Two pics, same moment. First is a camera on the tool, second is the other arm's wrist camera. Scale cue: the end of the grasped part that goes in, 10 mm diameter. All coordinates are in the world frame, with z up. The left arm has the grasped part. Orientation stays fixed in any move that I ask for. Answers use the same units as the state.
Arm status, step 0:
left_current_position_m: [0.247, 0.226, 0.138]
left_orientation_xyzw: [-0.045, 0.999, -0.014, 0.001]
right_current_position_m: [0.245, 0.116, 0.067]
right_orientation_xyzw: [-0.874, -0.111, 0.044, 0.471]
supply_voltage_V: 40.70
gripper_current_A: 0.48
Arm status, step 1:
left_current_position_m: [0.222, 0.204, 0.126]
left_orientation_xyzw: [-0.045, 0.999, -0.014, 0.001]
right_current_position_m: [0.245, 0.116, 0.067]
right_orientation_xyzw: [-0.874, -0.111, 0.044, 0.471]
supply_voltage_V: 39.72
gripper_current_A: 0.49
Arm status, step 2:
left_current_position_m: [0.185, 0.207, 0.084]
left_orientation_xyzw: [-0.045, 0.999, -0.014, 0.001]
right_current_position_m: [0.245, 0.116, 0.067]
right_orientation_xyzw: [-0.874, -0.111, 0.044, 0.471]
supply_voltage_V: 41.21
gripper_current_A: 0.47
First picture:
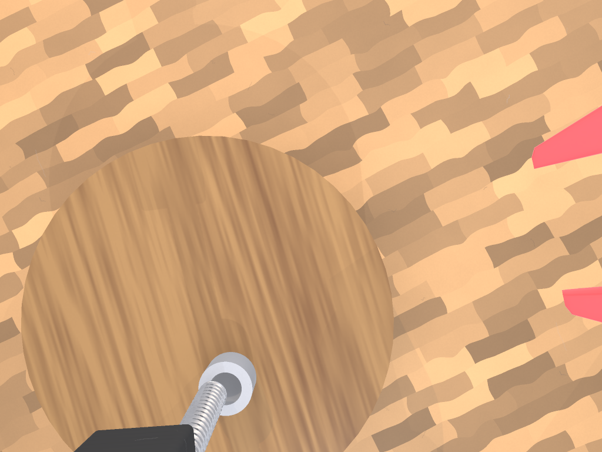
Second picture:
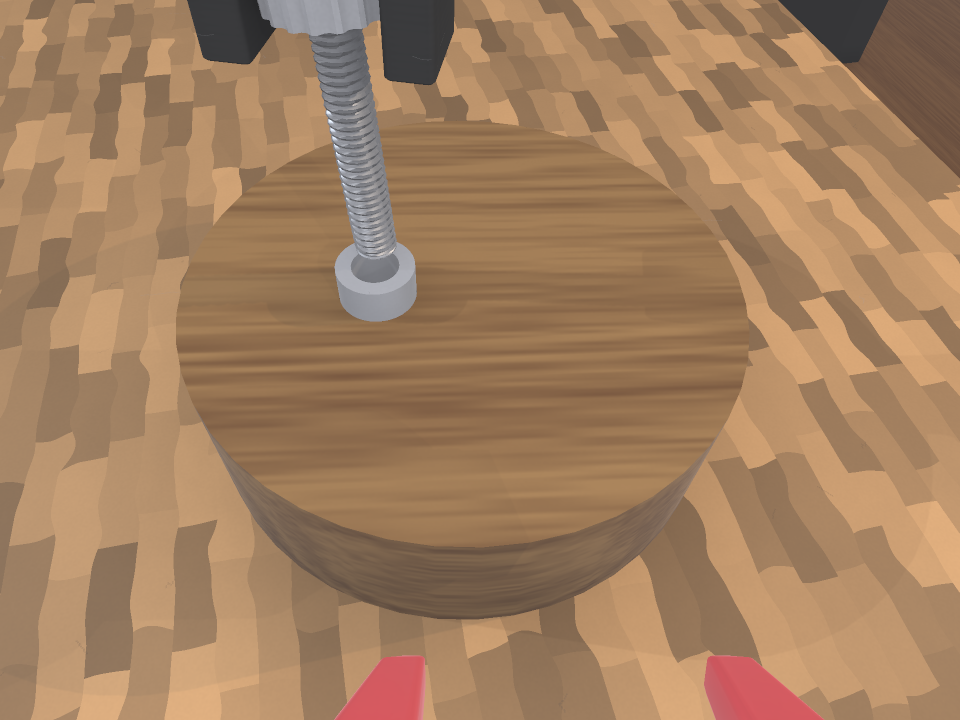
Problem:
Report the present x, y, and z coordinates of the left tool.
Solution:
[0.185, 0.207, 0.084]
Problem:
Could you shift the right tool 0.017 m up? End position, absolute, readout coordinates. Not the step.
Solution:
[0.245, 0.116, 0.084]
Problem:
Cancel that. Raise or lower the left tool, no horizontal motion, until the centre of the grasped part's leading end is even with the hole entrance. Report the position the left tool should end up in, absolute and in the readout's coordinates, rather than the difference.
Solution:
[0.185, 0.207, 0.082]
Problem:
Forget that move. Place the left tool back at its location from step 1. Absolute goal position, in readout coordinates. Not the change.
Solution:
[0.222, 0.204, 0.126]
